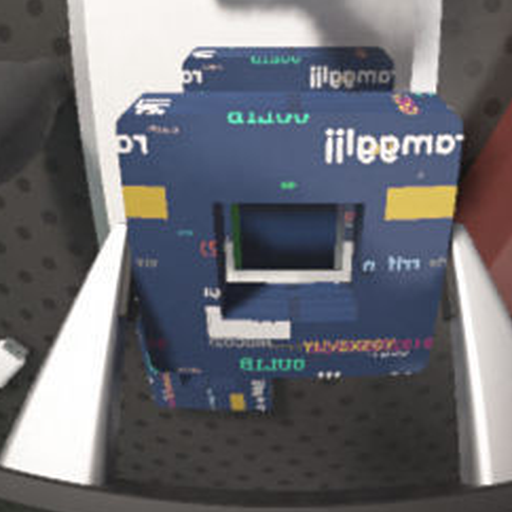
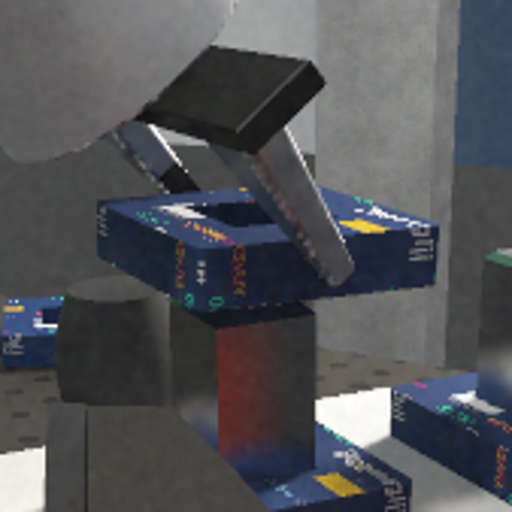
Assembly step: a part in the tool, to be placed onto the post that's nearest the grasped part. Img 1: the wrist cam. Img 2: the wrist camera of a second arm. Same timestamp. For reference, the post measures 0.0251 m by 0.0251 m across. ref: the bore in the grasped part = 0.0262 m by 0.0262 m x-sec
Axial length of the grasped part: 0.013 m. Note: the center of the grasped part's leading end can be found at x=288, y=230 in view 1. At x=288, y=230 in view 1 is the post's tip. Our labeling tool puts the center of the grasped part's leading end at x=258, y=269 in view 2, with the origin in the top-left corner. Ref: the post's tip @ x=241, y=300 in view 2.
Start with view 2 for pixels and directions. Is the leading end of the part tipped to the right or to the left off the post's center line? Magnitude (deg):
left, 1.5°
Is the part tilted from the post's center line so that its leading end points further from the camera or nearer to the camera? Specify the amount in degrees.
nearer, 0.9°
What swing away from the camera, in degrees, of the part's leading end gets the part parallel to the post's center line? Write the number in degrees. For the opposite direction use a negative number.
0.9
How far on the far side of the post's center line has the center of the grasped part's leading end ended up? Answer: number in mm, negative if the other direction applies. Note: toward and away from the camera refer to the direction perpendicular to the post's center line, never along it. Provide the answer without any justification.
1.8
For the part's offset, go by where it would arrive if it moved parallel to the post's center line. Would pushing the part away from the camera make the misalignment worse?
Yes
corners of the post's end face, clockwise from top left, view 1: x=237, y=187, x=338, y=187, x=334, y=268, x=241, y=268
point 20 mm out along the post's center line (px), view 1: x=287, y=285
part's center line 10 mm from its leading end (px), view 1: x=288, y=256
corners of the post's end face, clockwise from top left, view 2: x=180, y=295, x=260, y=284, x=305, y=304, x=221, y=317
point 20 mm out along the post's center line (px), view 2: x=241, y=214
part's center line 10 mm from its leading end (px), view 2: x=259, y=226
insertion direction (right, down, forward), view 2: [0.04, 0.95, 0.30]
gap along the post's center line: 6.7 mm
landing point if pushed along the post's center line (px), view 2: x=258, y=297
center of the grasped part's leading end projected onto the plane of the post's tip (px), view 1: x=288, y=213
